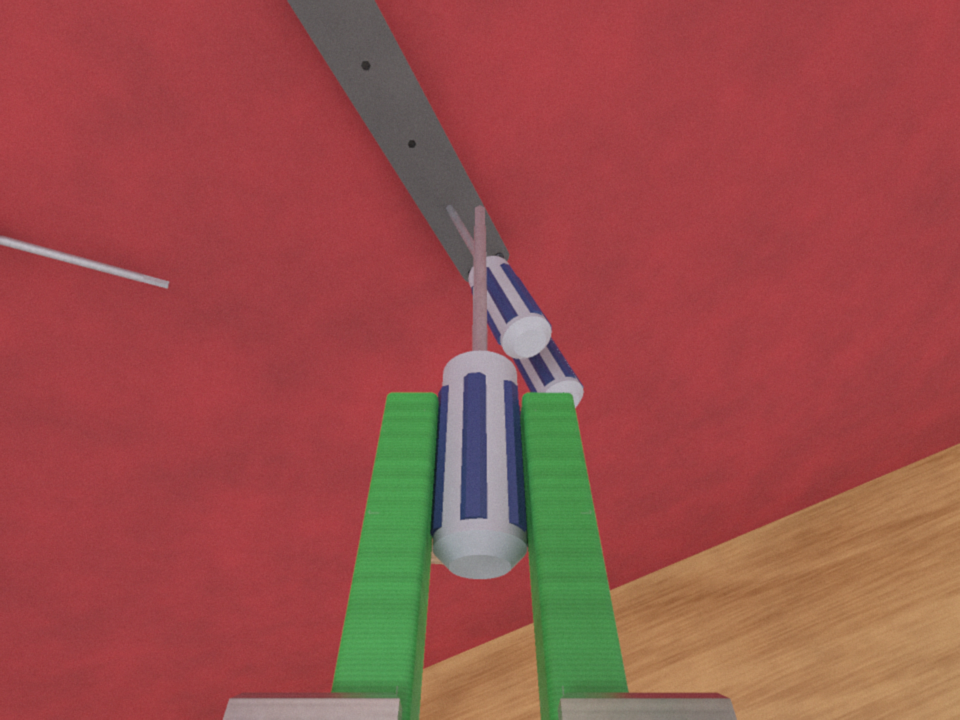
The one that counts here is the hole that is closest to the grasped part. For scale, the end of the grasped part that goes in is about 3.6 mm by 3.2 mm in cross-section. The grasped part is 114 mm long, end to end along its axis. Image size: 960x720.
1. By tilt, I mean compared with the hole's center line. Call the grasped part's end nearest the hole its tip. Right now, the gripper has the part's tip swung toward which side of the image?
Right
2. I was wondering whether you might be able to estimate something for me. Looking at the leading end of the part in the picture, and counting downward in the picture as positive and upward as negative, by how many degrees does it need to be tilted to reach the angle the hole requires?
+8°
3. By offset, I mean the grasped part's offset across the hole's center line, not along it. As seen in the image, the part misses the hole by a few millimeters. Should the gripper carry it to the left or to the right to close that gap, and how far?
To the left, 7.1 mm
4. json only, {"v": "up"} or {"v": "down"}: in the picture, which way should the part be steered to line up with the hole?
{"v": "down"}
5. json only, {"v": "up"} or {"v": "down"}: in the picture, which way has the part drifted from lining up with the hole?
{"v": "up"}
